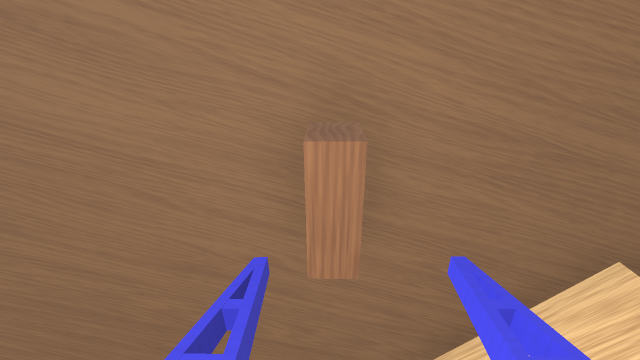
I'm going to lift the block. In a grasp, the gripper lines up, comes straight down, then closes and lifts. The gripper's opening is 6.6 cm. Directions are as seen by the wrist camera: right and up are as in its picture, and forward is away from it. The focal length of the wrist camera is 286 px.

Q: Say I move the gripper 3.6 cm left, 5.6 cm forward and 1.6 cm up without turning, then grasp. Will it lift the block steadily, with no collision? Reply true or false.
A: false

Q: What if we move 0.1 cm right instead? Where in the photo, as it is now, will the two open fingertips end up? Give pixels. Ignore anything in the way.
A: (272, 265) and (453, 264)

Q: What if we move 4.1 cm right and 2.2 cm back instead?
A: (394, 287) and (625, 287)

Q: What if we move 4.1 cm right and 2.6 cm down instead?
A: (380, 334) and (563, 335)

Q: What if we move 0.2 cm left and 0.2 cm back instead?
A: (261, 267) and (445, 266)
